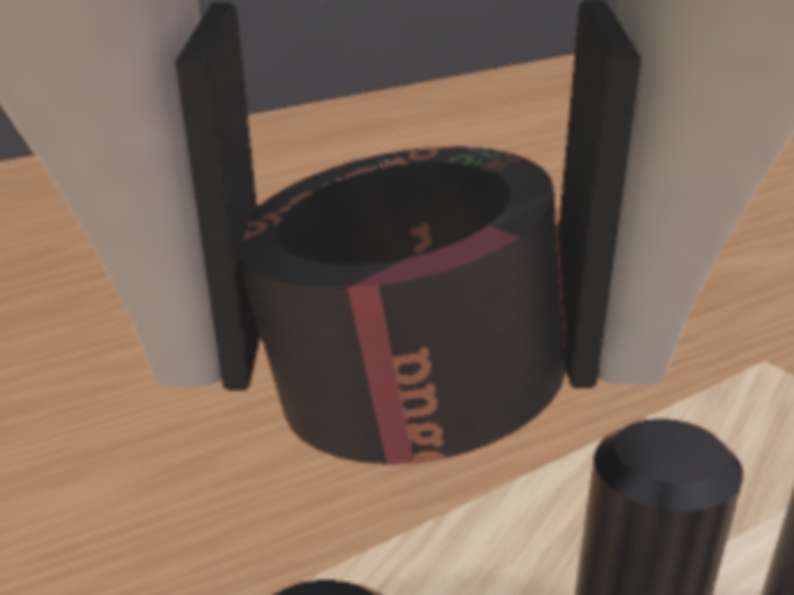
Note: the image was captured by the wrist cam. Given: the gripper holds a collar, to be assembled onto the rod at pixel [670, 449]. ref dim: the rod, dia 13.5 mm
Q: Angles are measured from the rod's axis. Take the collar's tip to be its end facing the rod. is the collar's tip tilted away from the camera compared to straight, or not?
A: yes

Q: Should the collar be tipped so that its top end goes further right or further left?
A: right

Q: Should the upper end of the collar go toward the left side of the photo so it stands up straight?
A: No

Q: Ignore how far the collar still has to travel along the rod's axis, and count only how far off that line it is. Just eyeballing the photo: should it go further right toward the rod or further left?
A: It should go further right.

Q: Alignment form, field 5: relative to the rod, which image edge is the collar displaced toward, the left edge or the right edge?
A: Left edge

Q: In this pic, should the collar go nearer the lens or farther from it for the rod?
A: Nearer

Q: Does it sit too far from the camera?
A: Yes.
